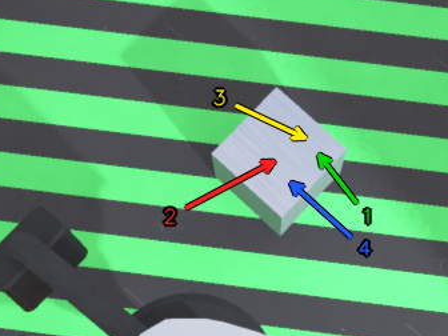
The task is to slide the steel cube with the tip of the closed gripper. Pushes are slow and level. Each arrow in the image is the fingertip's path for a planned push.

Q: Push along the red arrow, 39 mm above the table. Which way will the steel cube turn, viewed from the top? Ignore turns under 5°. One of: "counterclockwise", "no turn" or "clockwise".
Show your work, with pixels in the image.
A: The push goes from [187, 207] to [273, 161].
In the image, it goes mostly right.
The center of mass is at [278, 163]. Projected to the push's height, it's at [278, 158].
The push's line passes through the center of mass.
Pushing right, through the center of mass, slides it with almost no turn.
Answer: no turn
